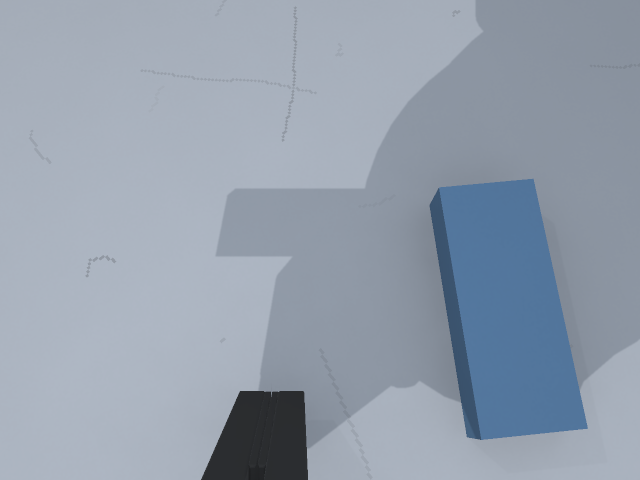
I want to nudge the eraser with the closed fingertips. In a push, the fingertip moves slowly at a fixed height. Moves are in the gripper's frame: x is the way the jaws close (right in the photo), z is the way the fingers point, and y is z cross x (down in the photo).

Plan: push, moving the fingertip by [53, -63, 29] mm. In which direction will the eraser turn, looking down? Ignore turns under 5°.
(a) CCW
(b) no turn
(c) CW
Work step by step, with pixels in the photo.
The push goes from [272, 426] to [489, 135].
In the photo, it goes mostly up.
The center of mass is at [500, 305].
The push's line passes left of the center of mass.
Pushing up, left of the center of mass, turns it clockwise.
Answer: c

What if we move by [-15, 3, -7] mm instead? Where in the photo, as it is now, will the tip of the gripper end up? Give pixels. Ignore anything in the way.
[199, 454]
